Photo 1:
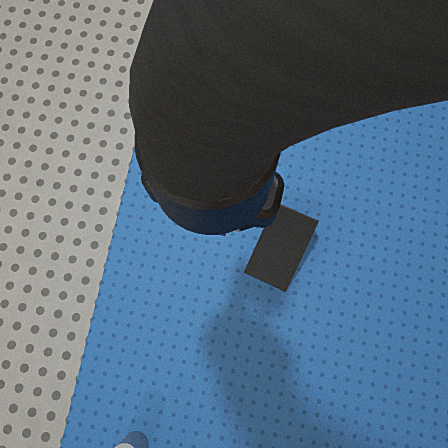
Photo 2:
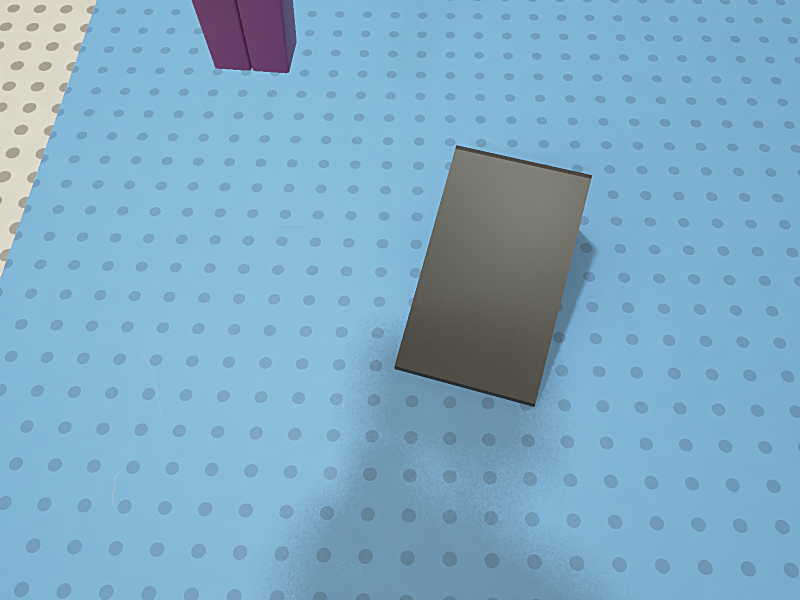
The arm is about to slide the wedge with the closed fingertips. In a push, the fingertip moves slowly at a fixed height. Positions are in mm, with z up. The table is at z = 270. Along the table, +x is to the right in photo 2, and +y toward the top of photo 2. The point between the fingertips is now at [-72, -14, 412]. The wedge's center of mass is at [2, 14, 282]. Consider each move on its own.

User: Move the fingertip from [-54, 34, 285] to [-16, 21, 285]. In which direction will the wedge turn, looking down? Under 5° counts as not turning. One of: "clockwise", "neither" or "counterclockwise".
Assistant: neither

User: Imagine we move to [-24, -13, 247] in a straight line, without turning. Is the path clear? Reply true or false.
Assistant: false

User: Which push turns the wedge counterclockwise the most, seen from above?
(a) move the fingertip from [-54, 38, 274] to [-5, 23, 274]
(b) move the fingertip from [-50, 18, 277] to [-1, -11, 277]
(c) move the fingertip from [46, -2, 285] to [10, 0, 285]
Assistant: (b)
